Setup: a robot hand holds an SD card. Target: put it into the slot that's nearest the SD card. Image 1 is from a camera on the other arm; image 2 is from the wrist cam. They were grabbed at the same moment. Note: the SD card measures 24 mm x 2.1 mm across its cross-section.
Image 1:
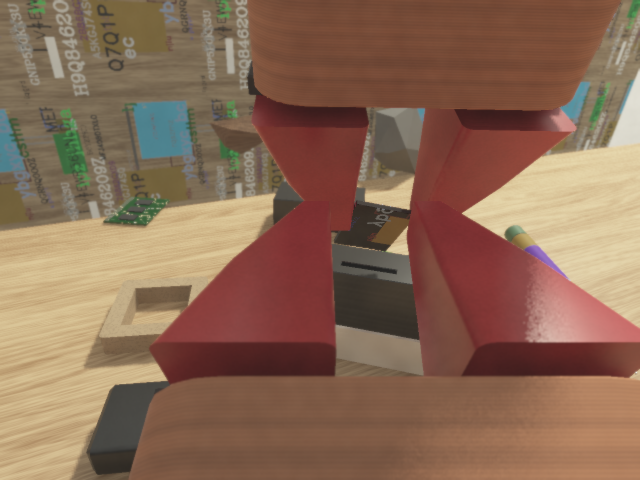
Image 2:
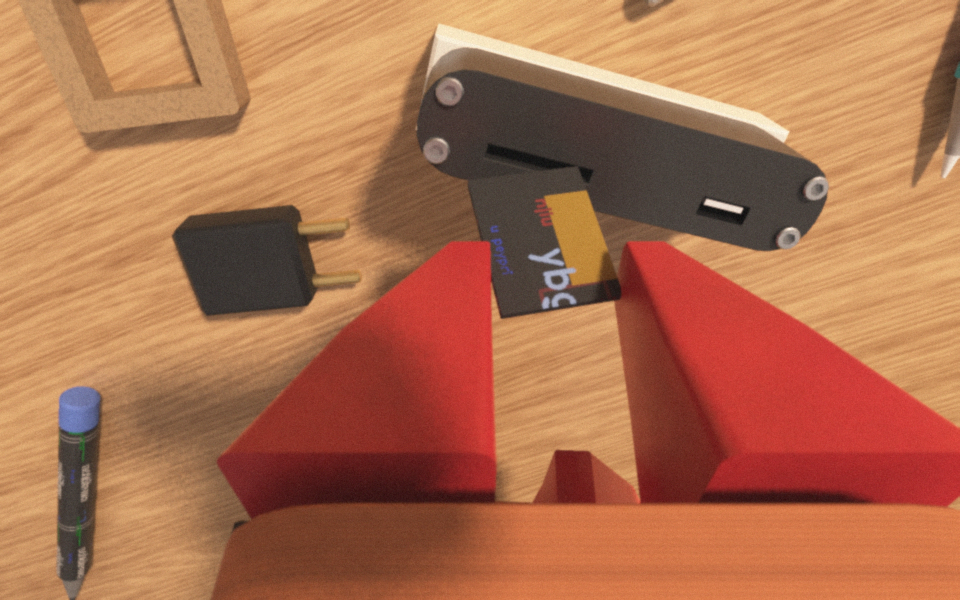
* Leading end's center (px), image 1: (360, 245)
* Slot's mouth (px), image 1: (368, 267)
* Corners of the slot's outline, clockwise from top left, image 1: (341, 261), (396, 269), (396, 273), (340, 265)
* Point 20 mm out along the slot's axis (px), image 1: (373, 228)
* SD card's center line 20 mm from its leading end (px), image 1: (376, 223)
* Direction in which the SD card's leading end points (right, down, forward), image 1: [-0.24, 0.46, 0.86]
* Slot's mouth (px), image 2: (539, 164)
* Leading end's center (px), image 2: (522, 175)
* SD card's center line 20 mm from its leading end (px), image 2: (546, 254)
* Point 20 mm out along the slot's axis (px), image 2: (549, 196)
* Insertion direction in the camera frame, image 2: [-0.02, -0.51, 0.86]
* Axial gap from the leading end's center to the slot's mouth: 10.8 mm
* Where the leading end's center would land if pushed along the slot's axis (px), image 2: (519, 159)
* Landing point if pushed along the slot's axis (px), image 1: (357, 265)

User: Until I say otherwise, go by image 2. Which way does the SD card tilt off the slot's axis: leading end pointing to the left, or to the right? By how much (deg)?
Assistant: 2° left

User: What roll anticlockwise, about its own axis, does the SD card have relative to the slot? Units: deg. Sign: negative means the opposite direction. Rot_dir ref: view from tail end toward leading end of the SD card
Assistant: 15

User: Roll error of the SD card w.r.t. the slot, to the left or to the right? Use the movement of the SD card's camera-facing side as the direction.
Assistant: Left

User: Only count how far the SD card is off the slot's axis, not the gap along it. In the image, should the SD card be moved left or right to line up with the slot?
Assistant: Right

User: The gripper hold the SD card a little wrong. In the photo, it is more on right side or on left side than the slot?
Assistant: Left side

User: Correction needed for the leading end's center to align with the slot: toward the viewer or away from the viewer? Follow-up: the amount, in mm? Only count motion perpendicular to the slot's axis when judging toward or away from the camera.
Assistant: 2.5 mm away

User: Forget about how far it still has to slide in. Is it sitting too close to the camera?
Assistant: Yes

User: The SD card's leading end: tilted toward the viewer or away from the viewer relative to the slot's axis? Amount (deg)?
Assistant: 33° toward

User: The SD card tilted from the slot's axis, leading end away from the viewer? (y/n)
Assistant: No
